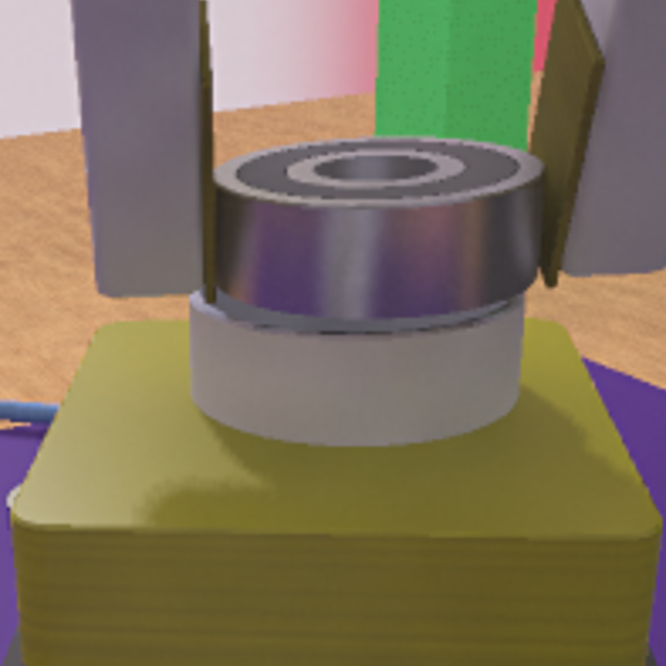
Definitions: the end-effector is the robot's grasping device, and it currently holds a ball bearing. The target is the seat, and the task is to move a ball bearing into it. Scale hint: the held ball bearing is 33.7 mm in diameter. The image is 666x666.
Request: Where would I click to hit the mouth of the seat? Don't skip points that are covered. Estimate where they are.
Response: (354, 285)

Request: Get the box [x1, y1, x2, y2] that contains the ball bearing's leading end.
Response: [213, 231, 538, 319]

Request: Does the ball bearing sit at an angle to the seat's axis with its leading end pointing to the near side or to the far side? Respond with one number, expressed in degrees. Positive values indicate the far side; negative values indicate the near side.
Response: 0.6

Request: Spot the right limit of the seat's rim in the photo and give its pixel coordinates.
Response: (513, 285)

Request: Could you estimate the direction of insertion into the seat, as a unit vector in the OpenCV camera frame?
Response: [0.05, 0.91, 0.42]

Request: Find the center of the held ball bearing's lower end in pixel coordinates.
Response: (372, 271)

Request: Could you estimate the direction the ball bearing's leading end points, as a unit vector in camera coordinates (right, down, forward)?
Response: [0.06, 0.90, 0.42]

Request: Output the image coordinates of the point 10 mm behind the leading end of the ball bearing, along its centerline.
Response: (374, 176)

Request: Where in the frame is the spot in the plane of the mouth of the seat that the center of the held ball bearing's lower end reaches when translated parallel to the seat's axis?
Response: (371, 303)

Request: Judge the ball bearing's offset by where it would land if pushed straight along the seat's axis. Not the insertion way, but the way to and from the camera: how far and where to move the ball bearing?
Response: 7.0 mm farther from the camera

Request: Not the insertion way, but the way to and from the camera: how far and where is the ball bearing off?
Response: 7.0 mm too close to the camera
